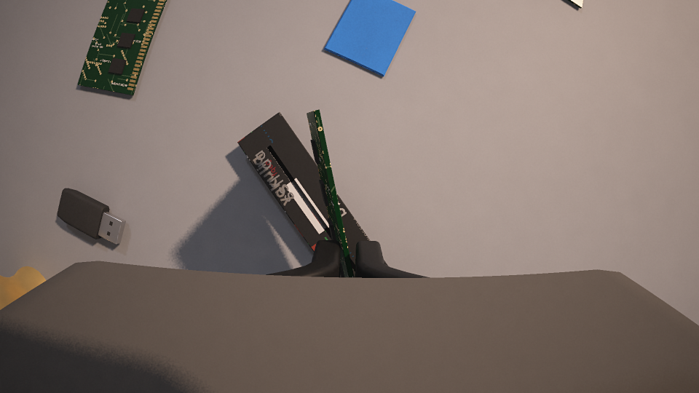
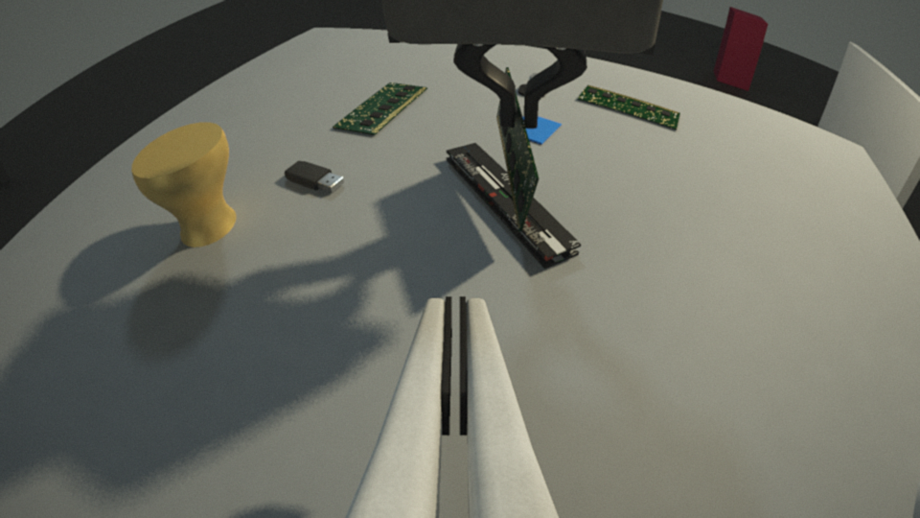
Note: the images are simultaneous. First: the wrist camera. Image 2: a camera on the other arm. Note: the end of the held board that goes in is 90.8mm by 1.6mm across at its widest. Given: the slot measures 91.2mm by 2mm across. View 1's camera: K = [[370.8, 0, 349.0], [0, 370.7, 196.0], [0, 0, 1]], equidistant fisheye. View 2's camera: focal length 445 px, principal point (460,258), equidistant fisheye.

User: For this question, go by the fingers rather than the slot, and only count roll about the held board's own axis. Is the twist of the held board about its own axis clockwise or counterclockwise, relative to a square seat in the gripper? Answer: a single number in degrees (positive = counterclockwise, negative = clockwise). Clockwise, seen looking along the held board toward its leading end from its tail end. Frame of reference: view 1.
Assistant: 12
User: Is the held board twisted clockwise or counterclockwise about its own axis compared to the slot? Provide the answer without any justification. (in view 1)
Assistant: clockwise
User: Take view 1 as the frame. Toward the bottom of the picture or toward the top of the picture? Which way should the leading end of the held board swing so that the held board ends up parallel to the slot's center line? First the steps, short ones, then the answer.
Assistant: Leading end at (333,231)
30 mm back along its center line: (345,259)
If it were straight, that would be at (334,243)
The difference has a component of 16.9 px toward the bottom of the picture
At about 3.23 px/mm, that's 16.9 / 3.23 = 5.2 mm
Its tail end leans asin(5.2 / 30) = 10° that way, so its leading end points toward the top of the picture
Answer: down
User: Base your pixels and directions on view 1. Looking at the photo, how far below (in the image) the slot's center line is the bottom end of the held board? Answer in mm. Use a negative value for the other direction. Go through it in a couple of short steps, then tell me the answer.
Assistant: Leading end at (333,231), slot at (330,235)
Gap along the axis ≈ 13.5 mm
Pushed straight in, it lands at (333,227)
Its miss has a component of 8.0 px toward the top of the picture
Scale that way ≈ 2.37 px/mm
Offset = 8.0 / 2.37 = 3.4 mm
Answer: -3.4
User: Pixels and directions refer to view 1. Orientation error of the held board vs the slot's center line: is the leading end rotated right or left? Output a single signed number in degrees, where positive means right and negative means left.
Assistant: -6
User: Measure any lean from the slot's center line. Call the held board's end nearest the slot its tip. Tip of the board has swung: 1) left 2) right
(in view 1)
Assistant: 1
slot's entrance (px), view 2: (504,190)
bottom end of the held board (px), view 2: (507,167)
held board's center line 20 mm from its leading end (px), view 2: (514,141)
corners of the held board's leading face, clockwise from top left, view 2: (496,119), (499,120), (521,228), (518,228)
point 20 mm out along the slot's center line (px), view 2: (506,161)
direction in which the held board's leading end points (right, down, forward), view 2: [-0.09, 0.56, 0.83]
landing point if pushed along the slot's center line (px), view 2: (506,187)
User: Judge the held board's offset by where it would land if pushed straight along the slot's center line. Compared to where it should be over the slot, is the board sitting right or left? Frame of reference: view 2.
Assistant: right
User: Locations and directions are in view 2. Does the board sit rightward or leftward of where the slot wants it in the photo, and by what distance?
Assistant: Rightward, 1.0 mm
